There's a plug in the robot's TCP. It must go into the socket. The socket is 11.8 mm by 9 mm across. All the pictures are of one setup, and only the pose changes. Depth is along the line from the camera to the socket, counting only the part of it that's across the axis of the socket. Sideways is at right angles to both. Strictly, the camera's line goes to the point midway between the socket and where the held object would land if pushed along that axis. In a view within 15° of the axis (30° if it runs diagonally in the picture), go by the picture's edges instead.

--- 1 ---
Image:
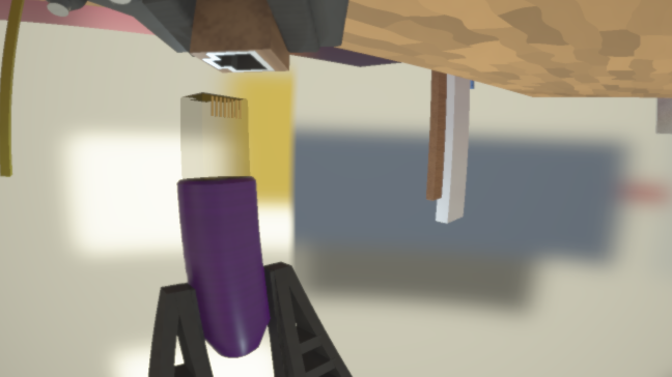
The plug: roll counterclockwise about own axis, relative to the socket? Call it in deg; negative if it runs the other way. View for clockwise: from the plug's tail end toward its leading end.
25
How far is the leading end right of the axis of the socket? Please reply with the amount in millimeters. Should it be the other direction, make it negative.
-5
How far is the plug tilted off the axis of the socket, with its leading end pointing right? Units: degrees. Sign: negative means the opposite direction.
-3
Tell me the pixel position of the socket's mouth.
[242, 62]
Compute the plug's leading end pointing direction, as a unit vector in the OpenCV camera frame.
[-0.05, -0.99, 0.10]
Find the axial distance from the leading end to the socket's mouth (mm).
7 mm

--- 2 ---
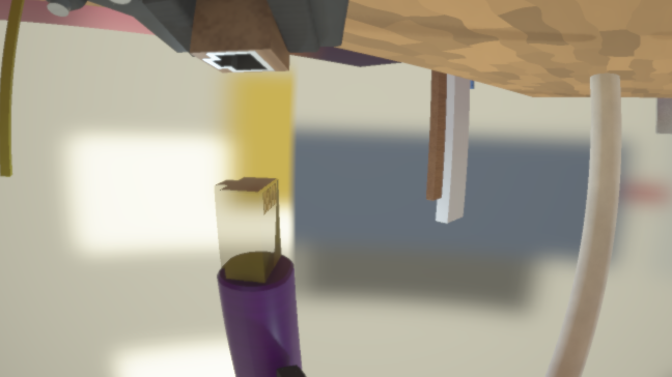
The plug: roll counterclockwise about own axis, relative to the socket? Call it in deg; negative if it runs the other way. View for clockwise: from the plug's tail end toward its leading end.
1
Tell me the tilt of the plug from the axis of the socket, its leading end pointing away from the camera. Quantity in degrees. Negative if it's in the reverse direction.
-6
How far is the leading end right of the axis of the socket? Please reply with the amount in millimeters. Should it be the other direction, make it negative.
2
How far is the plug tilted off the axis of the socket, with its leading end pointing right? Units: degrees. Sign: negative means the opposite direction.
-2
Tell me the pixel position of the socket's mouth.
[242, 62]
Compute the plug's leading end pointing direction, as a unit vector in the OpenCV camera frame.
[0.01, -1.00, -0.01]
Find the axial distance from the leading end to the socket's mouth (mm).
22 mm

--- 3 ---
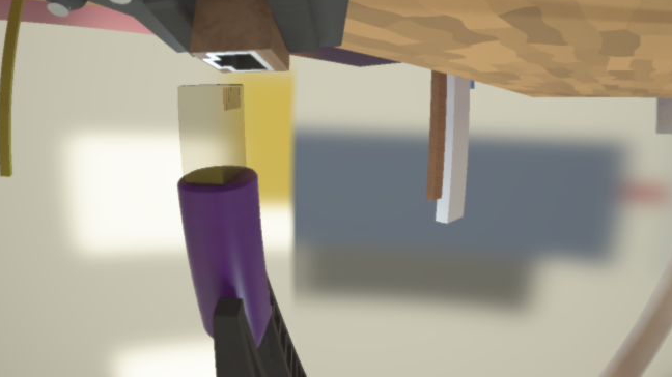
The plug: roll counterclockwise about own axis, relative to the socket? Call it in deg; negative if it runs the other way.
-1
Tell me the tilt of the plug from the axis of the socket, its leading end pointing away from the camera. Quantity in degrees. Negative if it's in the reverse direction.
-10
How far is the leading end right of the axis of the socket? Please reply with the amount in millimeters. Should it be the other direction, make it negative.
-5
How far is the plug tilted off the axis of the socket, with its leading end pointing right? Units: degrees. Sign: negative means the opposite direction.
-4
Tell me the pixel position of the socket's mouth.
[242, 62]
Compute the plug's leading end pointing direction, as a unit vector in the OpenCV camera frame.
[0.00, -1.00, -0.09]
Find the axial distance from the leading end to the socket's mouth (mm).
6 mm

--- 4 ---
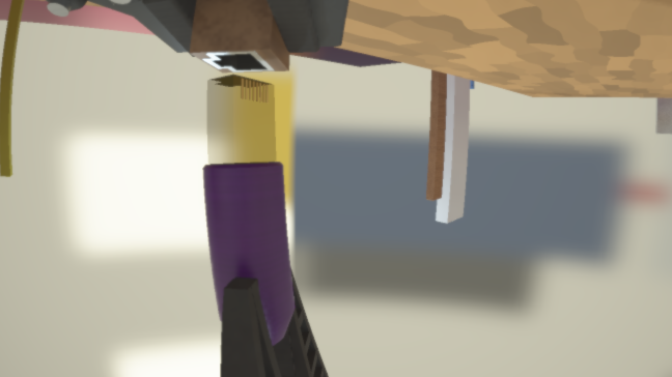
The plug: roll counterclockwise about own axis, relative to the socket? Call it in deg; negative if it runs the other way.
23
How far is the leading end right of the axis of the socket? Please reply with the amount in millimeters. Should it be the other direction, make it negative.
0
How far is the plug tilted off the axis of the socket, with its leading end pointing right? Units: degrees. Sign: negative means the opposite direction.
-3
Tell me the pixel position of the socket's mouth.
[242, 62]
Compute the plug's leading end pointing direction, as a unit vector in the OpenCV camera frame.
[-0.05, -0.99, 0.10]
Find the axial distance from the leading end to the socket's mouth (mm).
4 mm

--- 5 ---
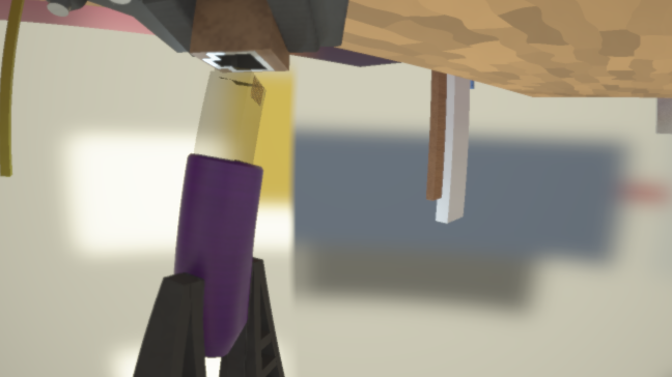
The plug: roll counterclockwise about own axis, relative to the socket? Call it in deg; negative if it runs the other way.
-3
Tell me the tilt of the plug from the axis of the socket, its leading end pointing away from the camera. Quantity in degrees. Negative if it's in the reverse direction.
3
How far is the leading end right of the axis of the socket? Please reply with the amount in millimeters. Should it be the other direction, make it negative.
0
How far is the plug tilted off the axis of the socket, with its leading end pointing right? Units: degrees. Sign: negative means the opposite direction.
9
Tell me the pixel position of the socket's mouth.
[242, 62]
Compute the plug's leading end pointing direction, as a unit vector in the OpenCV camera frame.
[0.12, -0.97, 0.21]
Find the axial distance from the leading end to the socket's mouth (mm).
3 mm

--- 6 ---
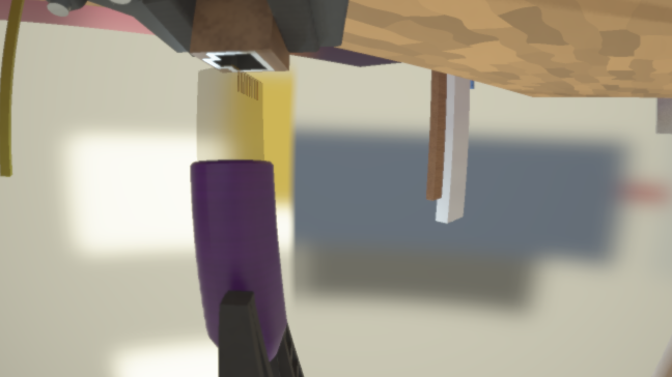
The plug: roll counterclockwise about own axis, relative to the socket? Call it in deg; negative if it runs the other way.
9
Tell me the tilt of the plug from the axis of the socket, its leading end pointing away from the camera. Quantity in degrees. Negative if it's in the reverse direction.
5
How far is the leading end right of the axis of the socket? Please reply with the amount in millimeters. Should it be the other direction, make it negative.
-2
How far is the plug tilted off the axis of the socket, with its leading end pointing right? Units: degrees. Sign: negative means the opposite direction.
-2
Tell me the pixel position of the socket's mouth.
[242, 62]
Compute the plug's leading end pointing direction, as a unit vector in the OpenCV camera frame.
[-0.07, -0.98, 0.17]
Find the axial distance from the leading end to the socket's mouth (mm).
3 mm

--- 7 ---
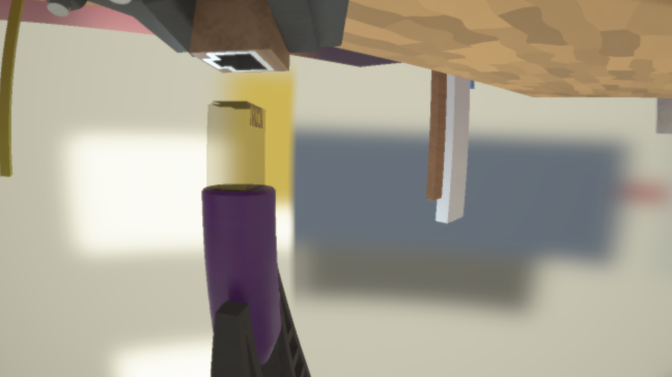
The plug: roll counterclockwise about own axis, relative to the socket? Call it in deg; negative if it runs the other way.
0
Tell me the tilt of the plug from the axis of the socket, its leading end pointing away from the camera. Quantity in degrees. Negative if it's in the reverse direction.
0
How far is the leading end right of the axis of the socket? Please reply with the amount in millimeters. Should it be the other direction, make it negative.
0
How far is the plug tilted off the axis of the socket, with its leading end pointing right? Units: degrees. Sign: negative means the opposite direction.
0
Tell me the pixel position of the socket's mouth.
[242, 62]
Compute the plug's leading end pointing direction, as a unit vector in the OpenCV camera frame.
[0.00, -0.99, 0.11]
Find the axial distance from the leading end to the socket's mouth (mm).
8 mm

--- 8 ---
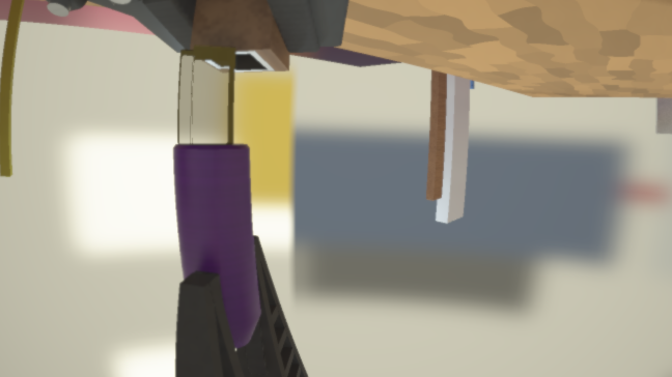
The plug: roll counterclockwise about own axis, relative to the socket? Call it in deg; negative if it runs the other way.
-27
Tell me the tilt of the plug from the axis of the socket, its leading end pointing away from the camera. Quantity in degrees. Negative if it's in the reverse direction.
-2
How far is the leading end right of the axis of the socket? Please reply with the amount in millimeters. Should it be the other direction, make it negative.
-5
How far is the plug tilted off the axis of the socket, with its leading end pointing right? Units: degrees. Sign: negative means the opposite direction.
-2
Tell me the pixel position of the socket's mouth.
[242, 62]
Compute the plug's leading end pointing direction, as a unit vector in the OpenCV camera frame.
[-0.01, -1.00, 0.06]
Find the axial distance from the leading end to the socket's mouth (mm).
0 mm
